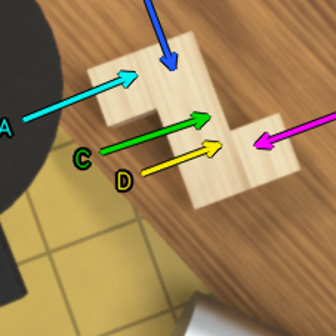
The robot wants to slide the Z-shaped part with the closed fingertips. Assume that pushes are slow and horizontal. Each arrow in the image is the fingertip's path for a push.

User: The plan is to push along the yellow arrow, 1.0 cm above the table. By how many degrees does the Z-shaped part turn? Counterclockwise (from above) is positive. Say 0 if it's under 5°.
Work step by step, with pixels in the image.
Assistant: The push goes from [143, 173] to [218, 145].
In the image, it goes mostly right.
The center of mass is at [192, 121].
The push's line passes below the center of mass.
Pushing right, below the center of mass, turns it counterclockwise.
Answer: 22
